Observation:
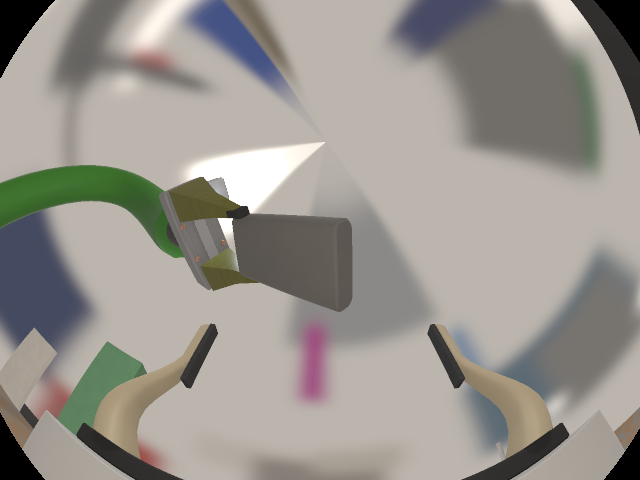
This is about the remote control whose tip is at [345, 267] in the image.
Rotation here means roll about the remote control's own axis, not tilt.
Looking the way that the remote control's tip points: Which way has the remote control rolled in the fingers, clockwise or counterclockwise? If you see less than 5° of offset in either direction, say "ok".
counterclockwise

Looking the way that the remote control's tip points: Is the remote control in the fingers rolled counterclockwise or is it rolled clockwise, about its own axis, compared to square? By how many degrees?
15° counterclockwise

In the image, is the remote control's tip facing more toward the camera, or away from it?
toward

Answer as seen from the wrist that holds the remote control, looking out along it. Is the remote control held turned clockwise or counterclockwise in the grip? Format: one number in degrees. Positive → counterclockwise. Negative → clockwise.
+15
